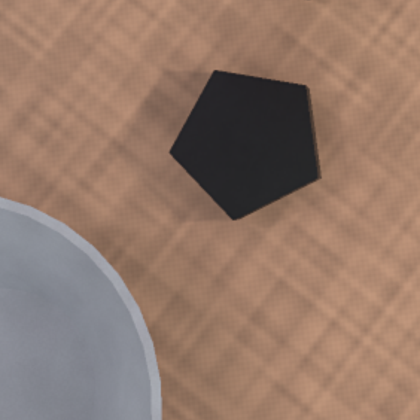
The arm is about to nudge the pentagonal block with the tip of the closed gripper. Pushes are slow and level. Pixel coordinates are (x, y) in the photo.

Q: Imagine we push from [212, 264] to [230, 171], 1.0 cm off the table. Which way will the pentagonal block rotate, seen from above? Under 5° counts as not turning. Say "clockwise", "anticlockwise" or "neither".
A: neither
